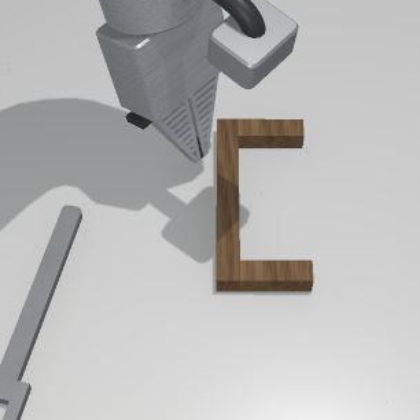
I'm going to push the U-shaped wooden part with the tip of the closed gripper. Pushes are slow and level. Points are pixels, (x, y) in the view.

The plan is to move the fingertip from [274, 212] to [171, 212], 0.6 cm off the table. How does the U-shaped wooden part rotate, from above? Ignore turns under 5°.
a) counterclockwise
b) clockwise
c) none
b

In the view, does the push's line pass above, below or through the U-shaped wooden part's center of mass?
Below it

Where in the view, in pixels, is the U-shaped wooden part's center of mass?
[246, 201]

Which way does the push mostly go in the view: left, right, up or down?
left
